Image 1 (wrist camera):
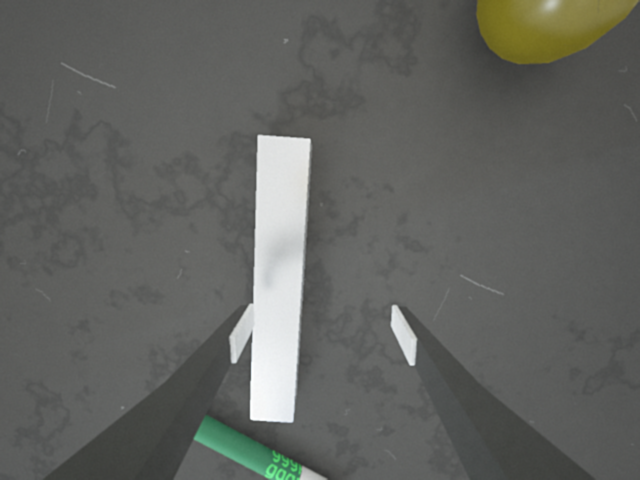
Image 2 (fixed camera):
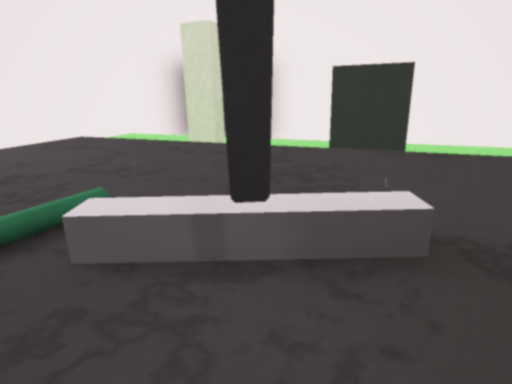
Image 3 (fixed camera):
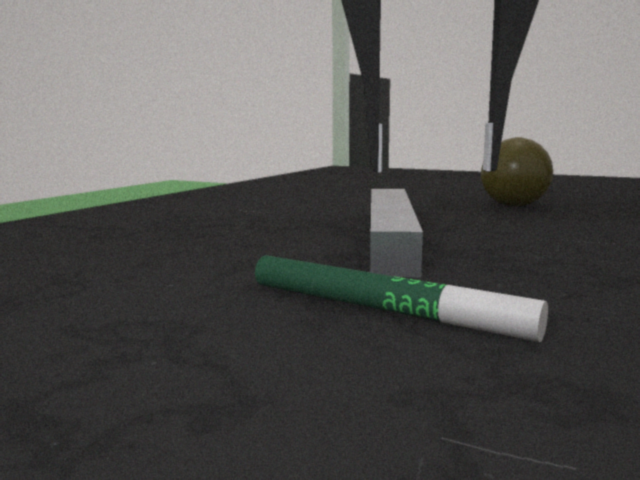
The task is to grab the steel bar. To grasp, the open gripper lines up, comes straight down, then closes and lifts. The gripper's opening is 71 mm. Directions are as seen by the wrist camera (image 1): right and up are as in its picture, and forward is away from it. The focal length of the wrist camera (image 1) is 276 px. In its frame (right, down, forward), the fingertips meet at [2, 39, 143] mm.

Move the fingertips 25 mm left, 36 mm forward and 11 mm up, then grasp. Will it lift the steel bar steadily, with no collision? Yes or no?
Yes
